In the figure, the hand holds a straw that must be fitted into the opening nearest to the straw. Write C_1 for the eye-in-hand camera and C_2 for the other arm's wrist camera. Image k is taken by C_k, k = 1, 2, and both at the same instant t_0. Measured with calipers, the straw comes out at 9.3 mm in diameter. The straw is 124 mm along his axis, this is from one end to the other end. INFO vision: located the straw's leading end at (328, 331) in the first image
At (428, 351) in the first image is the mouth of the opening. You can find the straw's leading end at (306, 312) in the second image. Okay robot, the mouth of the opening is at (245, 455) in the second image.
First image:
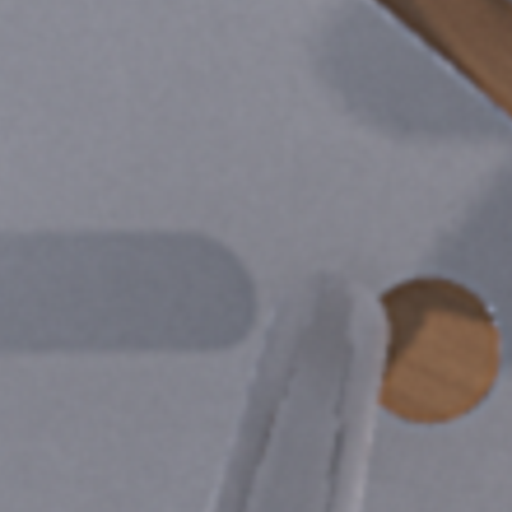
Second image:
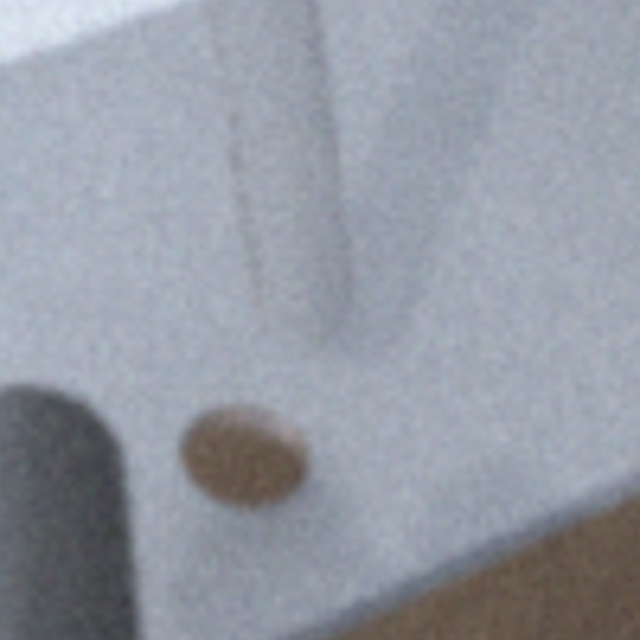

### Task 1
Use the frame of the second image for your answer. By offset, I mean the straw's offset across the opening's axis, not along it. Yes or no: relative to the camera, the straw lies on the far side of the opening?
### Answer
Yes

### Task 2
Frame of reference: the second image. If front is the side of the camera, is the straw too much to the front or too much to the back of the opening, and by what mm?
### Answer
Too much to the back, 7.4 mm.

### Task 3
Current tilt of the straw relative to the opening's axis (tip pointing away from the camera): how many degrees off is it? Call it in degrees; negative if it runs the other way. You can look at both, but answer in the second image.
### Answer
-4

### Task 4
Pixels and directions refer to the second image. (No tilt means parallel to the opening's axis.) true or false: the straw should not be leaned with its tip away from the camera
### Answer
false

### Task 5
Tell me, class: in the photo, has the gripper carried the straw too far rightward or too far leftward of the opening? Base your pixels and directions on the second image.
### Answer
It has carried it too far rightward.
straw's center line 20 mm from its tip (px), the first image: (310, 405)
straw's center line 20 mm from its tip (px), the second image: (280, 136)
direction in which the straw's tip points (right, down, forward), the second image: [0.18, 0.70, 0.70]
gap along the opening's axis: 12.1 mm
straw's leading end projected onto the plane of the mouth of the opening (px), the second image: (290, 399)
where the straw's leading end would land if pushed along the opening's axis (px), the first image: (333, 329)
